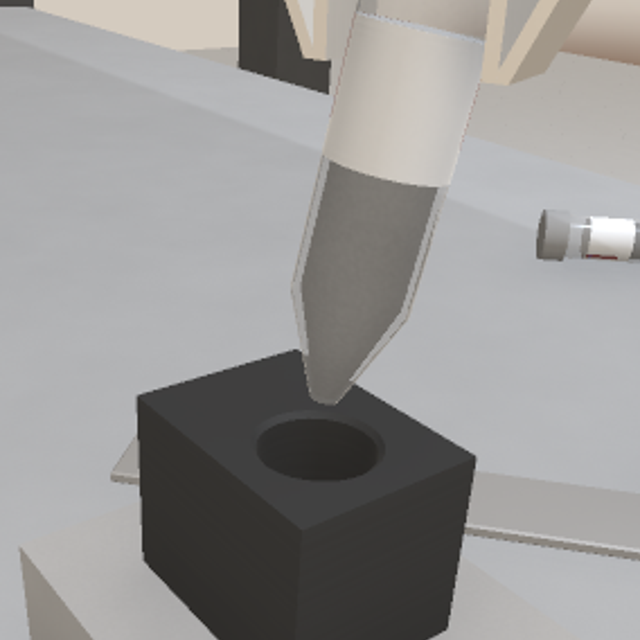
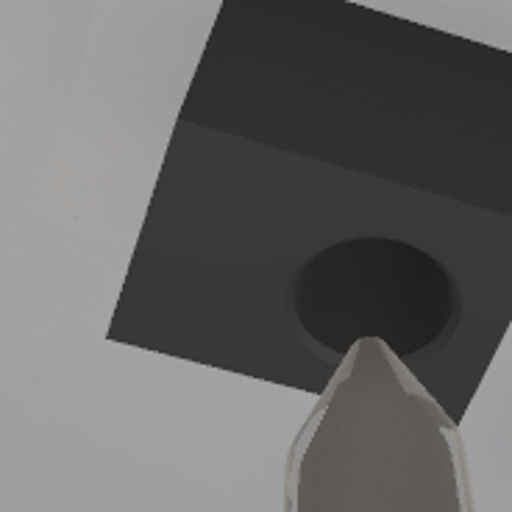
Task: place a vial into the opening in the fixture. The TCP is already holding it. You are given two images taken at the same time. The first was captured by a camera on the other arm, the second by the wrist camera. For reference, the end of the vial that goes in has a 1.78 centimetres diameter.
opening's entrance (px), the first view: (317, 443)
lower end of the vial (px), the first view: (324, 397)
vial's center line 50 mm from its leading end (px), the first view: (415, 57)
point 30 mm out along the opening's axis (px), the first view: (330, 261)
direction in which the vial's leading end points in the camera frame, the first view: [-0.20, 0.87, 0.44]
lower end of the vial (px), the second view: (368, 353)
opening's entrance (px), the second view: (373, 306)
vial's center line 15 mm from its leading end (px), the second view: (375, 458)
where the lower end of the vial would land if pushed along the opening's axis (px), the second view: (373, 300)
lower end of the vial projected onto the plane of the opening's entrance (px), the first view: (320, 441)
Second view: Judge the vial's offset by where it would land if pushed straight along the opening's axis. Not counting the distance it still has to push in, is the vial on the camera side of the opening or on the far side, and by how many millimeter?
On the camera side, 1.0 mm.
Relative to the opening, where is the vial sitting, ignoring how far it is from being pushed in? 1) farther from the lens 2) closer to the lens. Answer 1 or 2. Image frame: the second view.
2
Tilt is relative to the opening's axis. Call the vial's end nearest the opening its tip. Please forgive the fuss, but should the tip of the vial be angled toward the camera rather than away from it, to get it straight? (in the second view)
Yes
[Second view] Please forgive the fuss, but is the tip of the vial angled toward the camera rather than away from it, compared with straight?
No
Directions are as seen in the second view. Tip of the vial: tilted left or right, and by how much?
Left by 6°
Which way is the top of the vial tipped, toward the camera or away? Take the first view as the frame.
away
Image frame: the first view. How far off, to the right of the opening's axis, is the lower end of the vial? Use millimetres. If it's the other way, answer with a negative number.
0.5
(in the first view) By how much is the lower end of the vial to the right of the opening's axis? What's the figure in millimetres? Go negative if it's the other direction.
0.5
